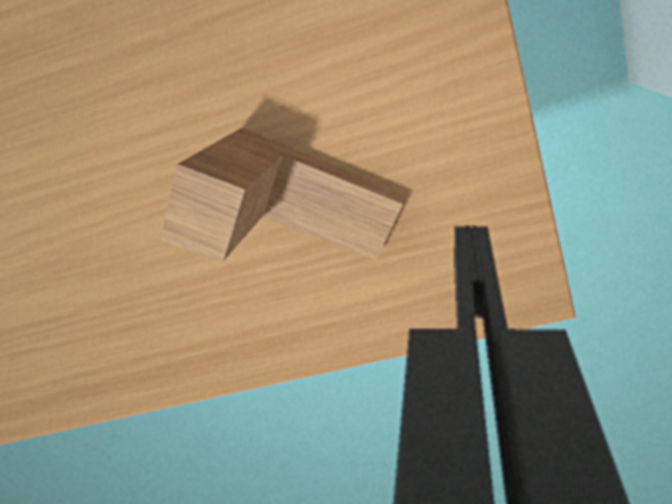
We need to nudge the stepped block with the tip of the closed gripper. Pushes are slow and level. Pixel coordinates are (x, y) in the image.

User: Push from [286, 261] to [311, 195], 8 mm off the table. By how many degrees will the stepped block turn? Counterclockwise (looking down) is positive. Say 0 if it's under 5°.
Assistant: 33

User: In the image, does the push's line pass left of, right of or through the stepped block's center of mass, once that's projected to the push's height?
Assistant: Right of it

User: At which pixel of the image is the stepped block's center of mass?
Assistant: [272, 195]

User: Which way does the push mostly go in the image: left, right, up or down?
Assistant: up
